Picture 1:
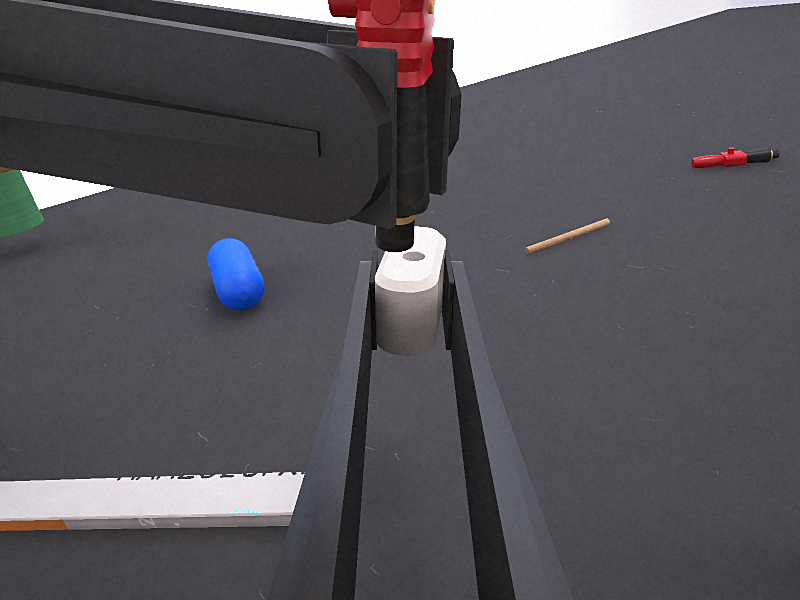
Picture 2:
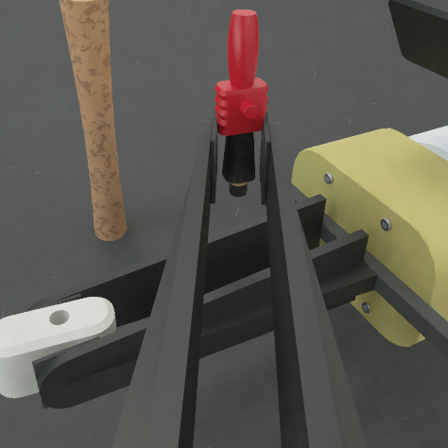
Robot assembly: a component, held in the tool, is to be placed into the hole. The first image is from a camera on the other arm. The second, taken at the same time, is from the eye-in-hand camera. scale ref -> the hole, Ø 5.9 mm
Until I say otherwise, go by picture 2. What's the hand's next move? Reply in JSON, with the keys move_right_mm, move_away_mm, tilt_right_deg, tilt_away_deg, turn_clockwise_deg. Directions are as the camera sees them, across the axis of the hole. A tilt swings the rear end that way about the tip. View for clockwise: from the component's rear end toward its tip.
{"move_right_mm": -57.2, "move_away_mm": -15.0, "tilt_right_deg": 0, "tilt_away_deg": -1, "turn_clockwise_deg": 0}
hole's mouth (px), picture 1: (413, 255)
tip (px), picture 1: (394, 244)
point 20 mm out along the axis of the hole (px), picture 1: (414, 181)
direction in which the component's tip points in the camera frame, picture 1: [-0.02, 0.86, 0.50]
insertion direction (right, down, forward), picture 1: [0.00, 0.87, 0.50]
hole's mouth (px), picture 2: (59, 317)
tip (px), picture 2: (238, 192)
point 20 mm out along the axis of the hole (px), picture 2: (49, 267)
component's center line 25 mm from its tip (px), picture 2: (240, 121)
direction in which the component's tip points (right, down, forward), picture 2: [-0.03, 0.86, 0.51]
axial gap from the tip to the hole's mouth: 30.0 mm
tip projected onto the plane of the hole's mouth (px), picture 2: (235, 263)
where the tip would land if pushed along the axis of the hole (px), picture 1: (395, 404)
